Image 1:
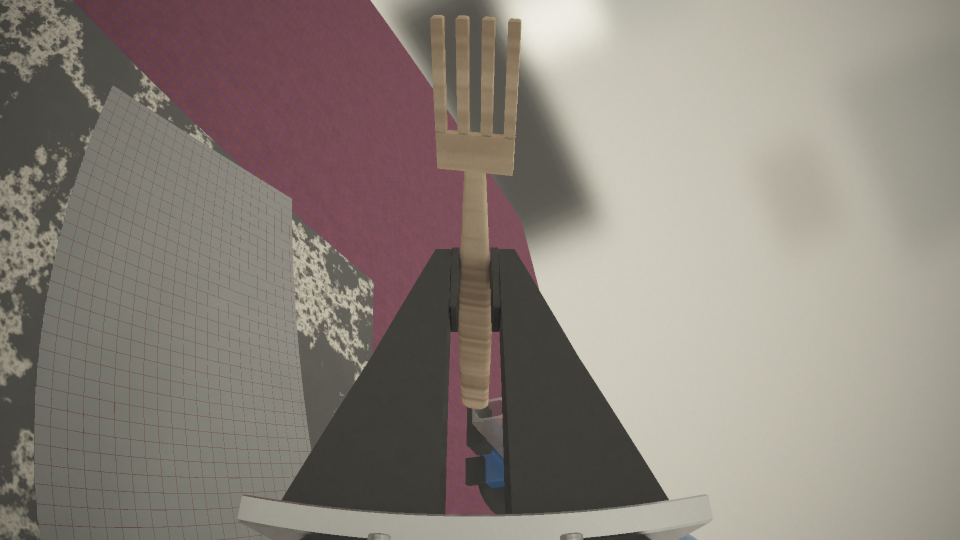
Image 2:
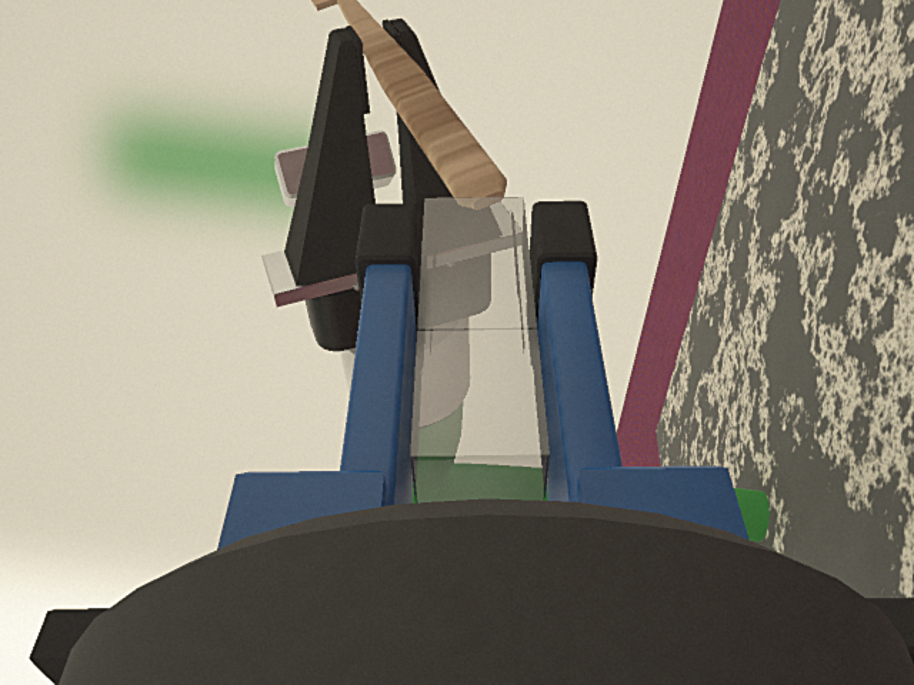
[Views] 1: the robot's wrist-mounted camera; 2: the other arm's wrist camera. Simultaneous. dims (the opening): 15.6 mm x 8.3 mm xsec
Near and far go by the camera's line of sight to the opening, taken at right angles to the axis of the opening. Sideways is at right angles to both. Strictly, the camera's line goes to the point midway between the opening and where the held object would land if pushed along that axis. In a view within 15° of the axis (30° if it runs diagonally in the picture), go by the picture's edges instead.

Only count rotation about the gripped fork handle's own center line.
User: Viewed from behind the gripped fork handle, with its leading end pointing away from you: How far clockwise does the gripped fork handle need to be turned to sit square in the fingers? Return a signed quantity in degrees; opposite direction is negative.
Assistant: -10
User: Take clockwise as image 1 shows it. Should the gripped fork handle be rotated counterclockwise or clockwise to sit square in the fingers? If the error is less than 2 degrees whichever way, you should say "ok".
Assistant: Counterclockwise
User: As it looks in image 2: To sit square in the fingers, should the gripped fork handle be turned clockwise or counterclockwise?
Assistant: Clockwise
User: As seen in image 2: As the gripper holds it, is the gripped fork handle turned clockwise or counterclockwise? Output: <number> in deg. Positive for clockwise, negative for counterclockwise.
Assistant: -10
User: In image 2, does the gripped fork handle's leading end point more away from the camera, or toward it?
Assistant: Toward
